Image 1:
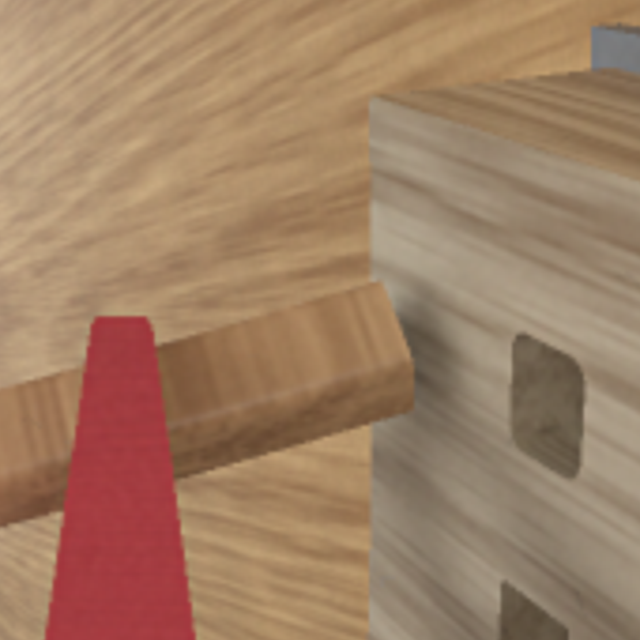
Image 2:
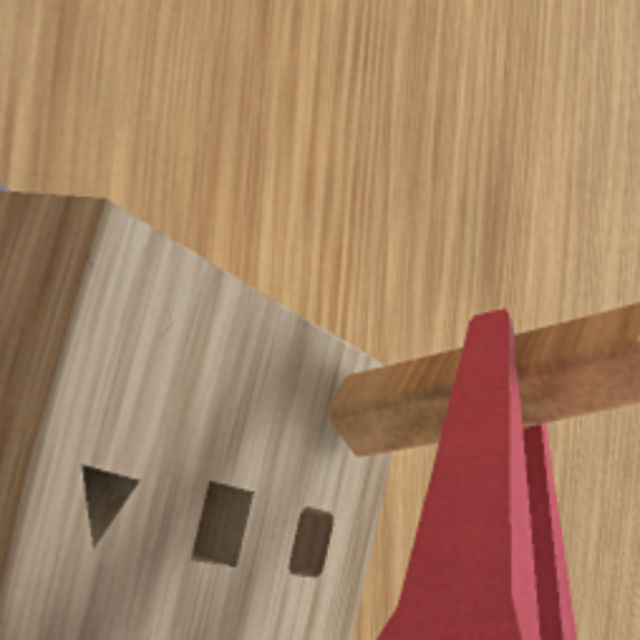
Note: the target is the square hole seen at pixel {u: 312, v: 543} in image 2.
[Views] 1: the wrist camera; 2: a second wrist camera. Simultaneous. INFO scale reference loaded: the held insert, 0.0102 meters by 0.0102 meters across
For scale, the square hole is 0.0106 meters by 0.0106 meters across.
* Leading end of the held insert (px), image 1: (397, 345)
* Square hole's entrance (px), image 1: (545, 405)
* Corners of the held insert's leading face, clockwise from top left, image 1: (378, 271), (414, 363), (414, 418), (381, 329)
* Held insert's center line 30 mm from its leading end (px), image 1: (83, 436)
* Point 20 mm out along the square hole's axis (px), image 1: (328, 455)
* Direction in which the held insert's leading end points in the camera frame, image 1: [0.96, -0.27, -0.05]
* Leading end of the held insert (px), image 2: (355, 415)
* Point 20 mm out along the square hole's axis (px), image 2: (432, 571)
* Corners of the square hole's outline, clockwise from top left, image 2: (302, 504), (336, 513), (321, 579), (286, 574)
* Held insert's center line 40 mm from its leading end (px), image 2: (594, 363)
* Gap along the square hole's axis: 2.7 mm
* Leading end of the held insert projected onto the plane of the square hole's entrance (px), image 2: (340, 412)
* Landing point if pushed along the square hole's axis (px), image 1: (422, 340)
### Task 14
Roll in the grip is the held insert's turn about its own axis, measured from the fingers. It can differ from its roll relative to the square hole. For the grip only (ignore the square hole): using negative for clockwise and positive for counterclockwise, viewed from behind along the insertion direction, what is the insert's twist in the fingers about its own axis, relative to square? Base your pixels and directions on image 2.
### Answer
-11°
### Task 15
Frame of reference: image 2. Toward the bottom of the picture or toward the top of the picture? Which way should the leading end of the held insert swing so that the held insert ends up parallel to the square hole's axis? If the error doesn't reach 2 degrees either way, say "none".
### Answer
Up
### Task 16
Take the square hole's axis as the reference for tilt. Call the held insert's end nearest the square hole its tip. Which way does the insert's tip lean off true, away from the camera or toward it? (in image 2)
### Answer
Away
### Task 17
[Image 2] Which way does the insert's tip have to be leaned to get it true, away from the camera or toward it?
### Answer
Toward
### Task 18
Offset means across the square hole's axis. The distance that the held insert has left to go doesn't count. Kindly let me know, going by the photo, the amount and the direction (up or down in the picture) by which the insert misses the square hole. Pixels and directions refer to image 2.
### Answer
Up, 20.3 mm
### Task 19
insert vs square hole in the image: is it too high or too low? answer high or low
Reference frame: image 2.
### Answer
high
